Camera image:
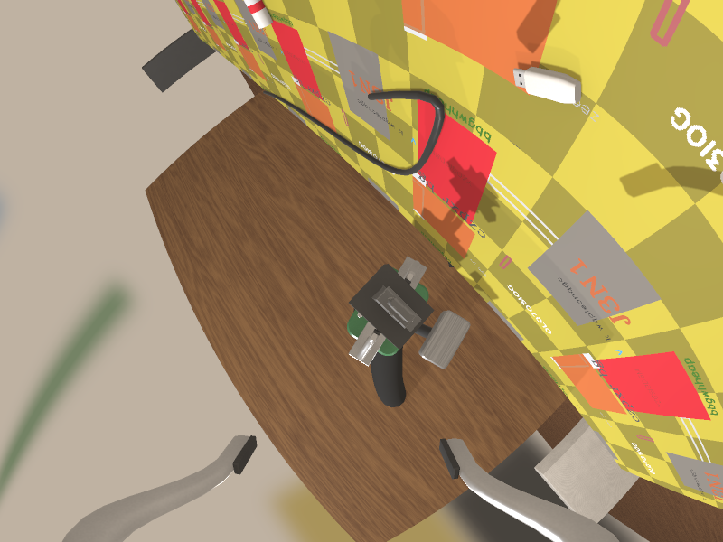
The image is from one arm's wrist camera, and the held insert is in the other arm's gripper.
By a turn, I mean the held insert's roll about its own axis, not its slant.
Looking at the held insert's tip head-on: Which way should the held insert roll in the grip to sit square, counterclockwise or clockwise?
Counterclockwise
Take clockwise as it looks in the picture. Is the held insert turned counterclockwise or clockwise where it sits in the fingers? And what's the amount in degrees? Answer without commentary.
11.8° clockwise
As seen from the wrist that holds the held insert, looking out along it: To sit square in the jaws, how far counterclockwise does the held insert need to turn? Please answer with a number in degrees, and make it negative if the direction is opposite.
-11.8
